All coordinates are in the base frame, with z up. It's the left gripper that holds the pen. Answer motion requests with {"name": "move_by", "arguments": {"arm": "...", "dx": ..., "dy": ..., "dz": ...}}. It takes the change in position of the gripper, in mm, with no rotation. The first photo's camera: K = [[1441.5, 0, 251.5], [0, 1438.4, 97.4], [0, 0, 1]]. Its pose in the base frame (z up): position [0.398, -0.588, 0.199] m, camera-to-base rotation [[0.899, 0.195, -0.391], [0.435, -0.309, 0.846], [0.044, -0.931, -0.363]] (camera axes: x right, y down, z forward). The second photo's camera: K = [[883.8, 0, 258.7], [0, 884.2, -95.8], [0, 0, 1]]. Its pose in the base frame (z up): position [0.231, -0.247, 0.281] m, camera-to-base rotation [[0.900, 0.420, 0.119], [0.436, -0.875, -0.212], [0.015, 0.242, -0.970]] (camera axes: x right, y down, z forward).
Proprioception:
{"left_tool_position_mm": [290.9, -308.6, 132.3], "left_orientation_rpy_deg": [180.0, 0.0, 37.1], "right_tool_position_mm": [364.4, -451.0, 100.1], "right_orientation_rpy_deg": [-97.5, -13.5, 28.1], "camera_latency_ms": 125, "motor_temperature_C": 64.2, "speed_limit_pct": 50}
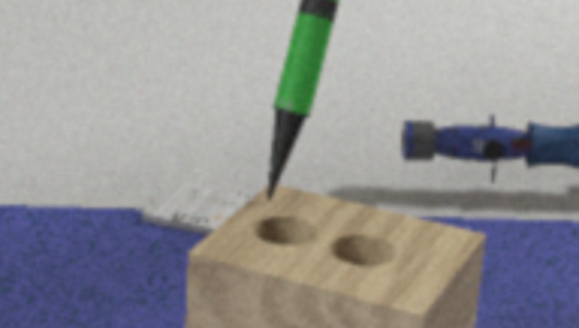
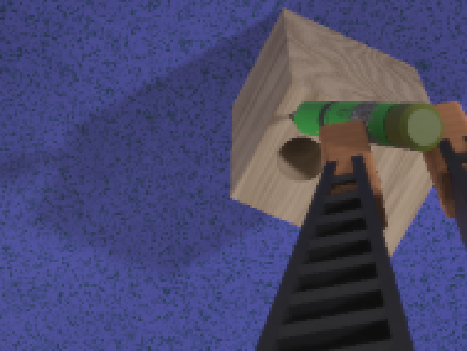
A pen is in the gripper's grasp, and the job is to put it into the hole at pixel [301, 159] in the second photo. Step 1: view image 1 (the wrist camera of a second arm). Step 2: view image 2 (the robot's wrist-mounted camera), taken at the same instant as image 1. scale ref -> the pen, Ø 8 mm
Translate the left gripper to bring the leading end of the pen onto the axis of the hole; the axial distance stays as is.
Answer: {"name": "move_by", "arguments": {"arm": "left", "dx": 8.6, "dy": -10.0, "dz": 0.0}}

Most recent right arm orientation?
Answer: [-97.5, -13.5, 28.1]

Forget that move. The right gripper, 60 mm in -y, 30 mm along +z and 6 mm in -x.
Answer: {"name": "move_by", "arguments": {"arm": "right", "dx": -6.0, "dy": -60.0, "dz": 30.0}}
